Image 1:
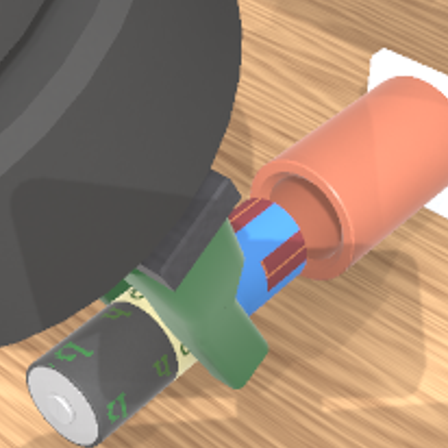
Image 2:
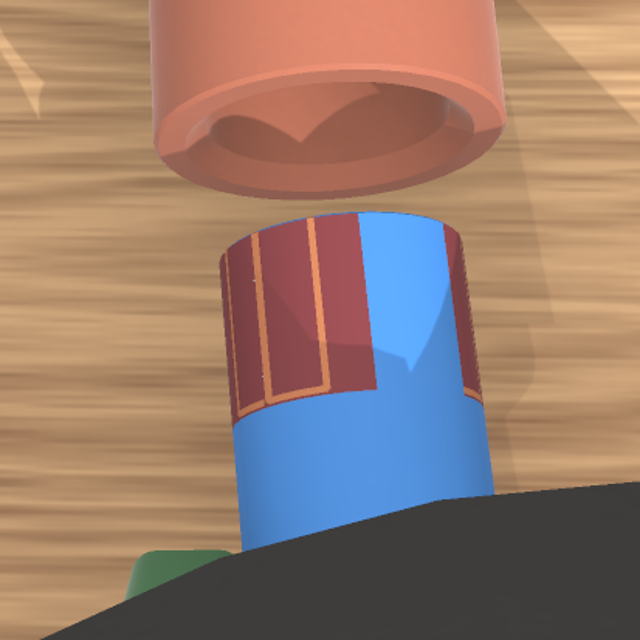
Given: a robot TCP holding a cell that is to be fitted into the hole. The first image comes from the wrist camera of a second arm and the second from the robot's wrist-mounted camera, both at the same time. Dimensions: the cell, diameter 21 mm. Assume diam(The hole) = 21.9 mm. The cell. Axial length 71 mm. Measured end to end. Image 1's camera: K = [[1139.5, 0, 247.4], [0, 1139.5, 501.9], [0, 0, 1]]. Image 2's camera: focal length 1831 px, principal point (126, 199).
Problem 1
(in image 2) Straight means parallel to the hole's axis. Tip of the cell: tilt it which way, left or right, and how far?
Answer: 1.7° to the right

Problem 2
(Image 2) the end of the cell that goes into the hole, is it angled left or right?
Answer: left

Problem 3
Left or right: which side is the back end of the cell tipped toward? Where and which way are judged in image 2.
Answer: Right

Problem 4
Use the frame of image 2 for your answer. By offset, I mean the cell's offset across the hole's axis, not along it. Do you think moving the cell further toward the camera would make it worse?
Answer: Yes

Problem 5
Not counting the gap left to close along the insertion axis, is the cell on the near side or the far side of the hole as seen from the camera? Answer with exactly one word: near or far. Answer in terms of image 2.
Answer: near
